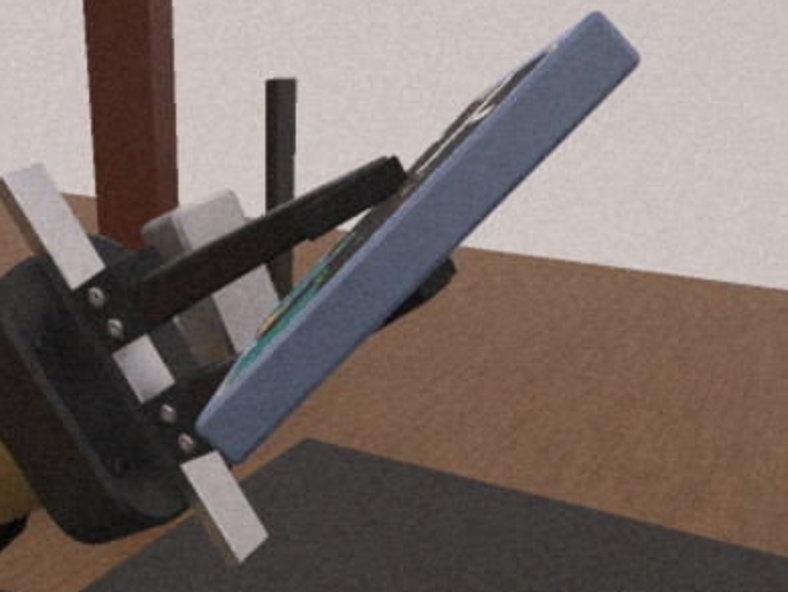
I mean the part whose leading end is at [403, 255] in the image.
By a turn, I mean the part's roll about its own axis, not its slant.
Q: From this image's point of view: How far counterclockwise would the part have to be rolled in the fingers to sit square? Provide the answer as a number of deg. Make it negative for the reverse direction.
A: -16
